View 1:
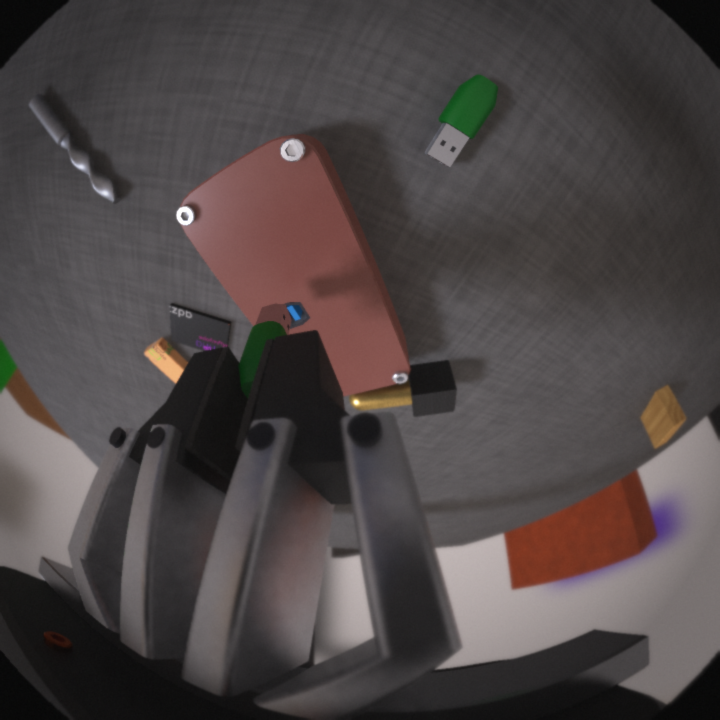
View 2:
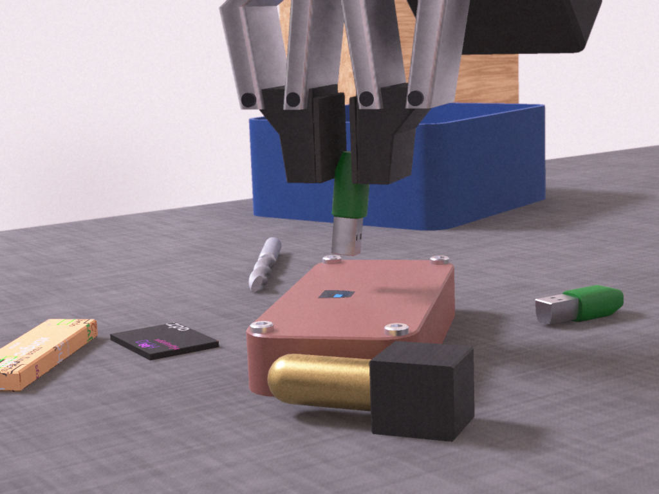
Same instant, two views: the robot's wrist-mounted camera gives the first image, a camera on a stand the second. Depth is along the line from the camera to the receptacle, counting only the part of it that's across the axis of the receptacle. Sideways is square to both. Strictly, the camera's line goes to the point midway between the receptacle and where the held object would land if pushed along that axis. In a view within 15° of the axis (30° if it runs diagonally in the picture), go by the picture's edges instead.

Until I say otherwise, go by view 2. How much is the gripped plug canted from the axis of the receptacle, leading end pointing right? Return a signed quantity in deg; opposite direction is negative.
-6
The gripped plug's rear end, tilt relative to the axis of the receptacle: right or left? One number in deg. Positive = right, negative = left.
+6
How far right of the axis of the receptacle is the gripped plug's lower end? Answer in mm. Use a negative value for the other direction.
+3.4
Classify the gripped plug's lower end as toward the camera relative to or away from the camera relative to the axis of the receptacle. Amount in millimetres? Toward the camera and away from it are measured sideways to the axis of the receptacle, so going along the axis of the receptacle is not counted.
Away, 8.1 mm
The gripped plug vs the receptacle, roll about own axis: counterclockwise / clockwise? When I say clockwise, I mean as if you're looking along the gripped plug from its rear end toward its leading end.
Clockwise
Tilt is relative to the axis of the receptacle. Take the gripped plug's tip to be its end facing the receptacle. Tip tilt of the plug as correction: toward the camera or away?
As correction, the tip should be tilted 2° away from the camera.
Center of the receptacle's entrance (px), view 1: [293, 314]
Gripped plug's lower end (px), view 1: [277, 314]
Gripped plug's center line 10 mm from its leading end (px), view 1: [272, 333]
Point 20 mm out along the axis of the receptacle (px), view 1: [282, 354]
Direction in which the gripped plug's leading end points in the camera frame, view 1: [-0.08, -0.66, 0.75]
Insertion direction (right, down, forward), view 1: [0.00, -0.72, 0.69]
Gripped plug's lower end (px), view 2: [346, 253]
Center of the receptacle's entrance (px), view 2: [337, 294]
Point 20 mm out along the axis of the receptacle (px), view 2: [334, 231]
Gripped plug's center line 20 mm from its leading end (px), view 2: [351, 190]
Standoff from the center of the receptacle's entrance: 11.2 mm
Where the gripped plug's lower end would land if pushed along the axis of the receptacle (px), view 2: [347, 288]
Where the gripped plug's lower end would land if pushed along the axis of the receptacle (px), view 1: [284, 294]
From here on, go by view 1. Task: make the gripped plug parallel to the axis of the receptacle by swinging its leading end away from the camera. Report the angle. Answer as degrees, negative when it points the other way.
-6
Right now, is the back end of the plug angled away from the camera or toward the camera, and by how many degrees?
Toward the camera, 6 degrees
